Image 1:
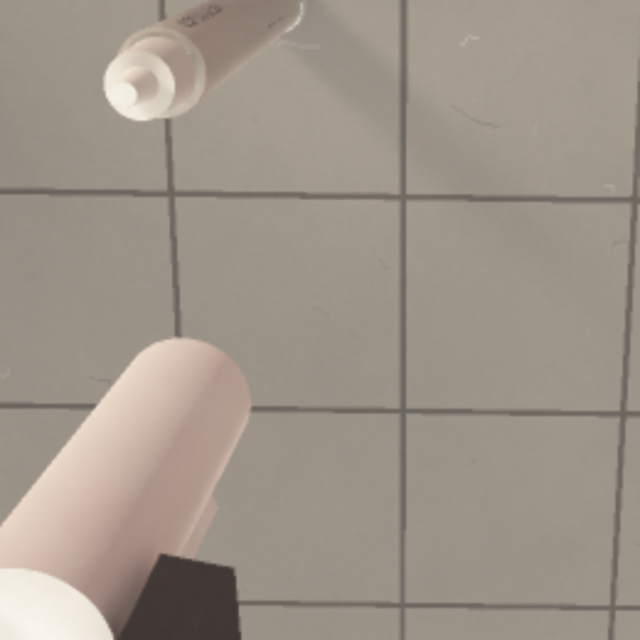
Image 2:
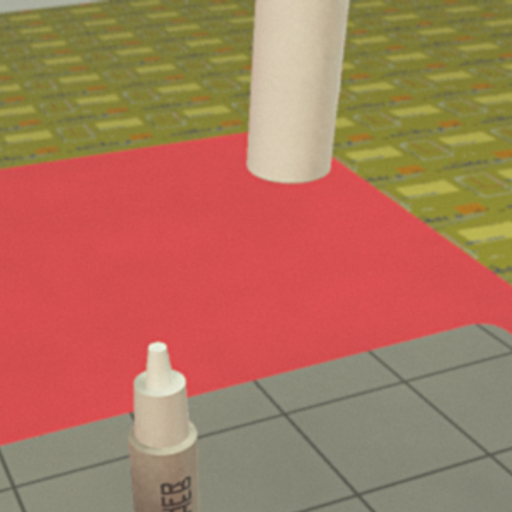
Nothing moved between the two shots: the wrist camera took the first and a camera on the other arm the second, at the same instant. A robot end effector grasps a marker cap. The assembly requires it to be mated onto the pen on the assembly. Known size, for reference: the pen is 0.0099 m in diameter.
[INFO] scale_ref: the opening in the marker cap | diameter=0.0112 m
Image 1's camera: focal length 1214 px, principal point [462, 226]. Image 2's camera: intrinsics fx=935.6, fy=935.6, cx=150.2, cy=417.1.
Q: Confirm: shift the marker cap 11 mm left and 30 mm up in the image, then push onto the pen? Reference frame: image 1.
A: No. Swing the marker cap's tail end 3° right, pivoting on its leading end. Then make that move, and slide it straight on.
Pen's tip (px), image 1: [124, 94]
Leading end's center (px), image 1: [187, 397]
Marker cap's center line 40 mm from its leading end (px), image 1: [48, 613]
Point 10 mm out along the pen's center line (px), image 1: [100, 109]
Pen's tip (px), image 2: [157, 347]
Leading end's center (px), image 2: [288, 167]
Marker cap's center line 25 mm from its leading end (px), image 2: [300, 14]
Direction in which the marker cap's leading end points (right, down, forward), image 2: [0.01, 0.80, 0.60]
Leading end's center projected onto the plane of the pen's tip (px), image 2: [284, 284]
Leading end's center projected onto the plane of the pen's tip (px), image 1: [225, 326]
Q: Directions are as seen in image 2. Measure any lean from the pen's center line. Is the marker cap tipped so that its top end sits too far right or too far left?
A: right
